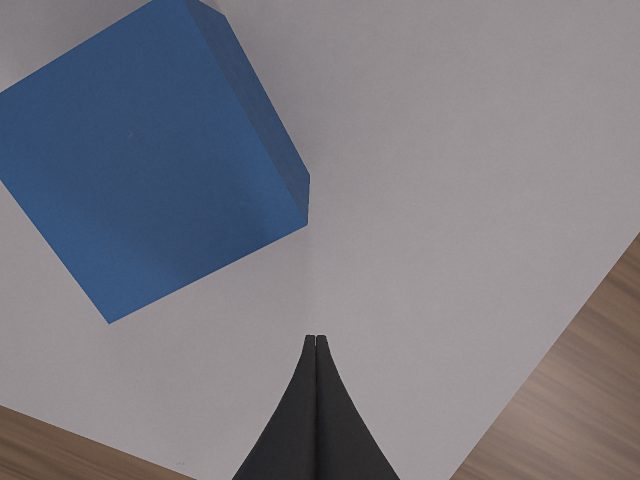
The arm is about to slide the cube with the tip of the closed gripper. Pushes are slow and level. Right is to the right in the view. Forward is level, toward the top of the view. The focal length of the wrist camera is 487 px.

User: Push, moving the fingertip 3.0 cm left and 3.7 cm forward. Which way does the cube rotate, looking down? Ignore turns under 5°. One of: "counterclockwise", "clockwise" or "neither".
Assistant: neither

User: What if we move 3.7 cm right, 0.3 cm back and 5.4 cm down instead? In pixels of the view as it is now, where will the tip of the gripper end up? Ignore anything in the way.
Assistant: [406, 280]

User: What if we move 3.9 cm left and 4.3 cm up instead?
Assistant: [136, 450]

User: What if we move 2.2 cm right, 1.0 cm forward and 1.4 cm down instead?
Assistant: [384, 292]
